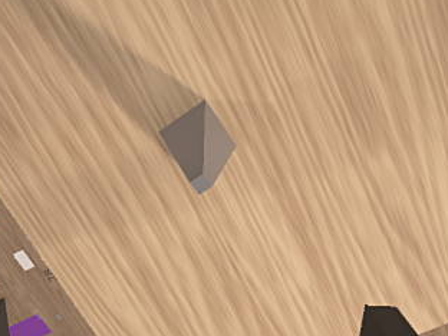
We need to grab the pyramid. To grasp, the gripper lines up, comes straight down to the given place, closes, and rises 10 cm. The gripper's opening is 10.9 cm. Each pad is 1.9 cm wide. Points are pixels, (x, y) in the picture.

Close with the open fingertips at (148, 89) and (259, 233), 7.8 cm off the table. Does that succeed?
Yes.
